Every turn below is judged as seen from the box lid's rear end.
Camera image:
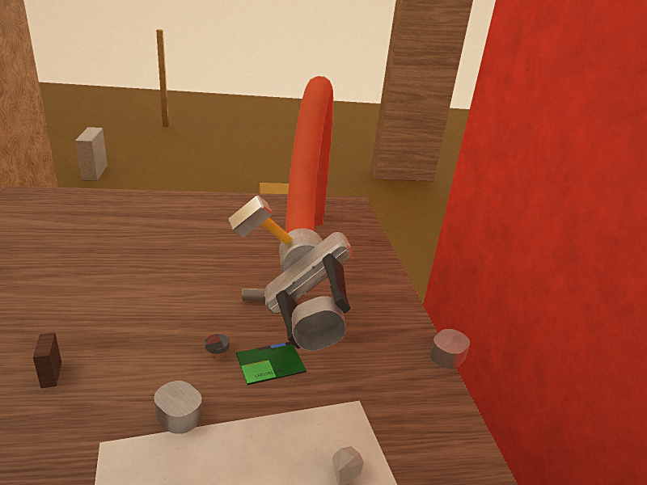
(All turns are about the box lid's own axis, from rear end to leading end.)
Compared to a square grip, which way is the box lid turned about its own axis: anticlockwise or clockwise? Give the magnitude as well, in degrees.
anticlockwise, 17°
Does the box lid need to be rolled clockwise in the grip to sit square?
yes
